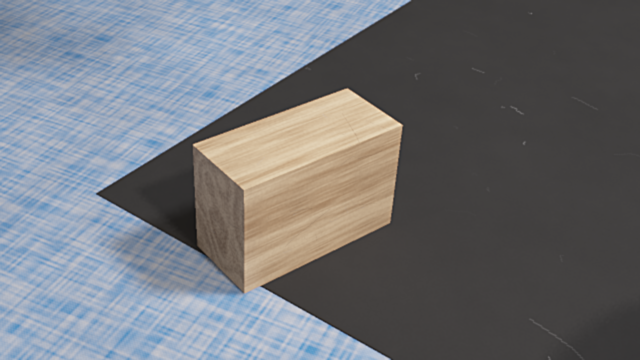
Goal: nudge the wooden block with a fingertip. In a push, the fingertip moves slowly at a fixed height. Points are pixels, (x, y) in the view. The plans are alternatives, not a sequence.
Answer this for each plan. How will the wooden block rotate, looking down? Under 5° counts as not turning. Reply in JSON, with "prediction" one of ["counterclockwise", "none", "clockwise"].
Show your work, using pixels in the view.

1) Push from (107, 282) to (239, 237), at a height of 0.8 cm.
Center of mass: (298, 186)
The line of the push goes through the center of mass.
That leaves almost no lever to turn it.
Answer: {"prediction": "none"}

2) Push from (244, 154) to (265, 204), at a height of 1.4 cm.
Center of mass: (298, 186)
Looking along the push, its line passes 1.1 cm right of the center of mass.
Pushing on the right turns it counterclockwise.
Answer: {"prediction": "counterclockwise"}

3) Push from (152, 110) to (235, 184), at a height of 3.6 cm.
Center of mass: (298, 186)
Looking along the push, its line passes 2.8 cm right of the center of mass.
Pushing on the right turns it counterclockwise.
Answer: {"prediction": "counterclockwise"}

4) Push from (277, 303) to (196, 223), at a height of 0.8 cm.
Center of mass: (298, 186)
Looking along the push, its line passes 3.1 cm left of the center of mass.
Pushing on the left turns it clockwise.
Answer: {"prediction": "clockwise"}

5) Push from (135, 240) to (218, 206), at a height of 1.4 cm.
Center of mass: (298, 186)
Looking along the push, its line passes 1.4 cm left of the center of mass.
Pushing on the left turns it clockwise.
Answer: {"prediction": "clockwise"}

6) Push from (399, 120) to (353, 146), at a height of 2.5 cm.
Center of mass: (298, 186)
The line of the push goes through the center of mass.
That leaves almost no lever to turn it.
Answer: {"prediction": "none"}

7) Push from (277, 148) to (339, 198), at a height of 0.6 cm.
Center of mass: (298, 186)
Looking along the push, its line passes 2.1 cm left of the center of mass.
Pushing on the left turns it clockwise.
Answer: {"prediction": "clockwise"}

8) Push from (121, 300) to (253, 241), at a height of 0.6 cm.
Center of mass: (298, 186)
The line of the push goes through the center of mass.
That leaves almost no lever to turn it.
Answer: {"prediction": "none"}
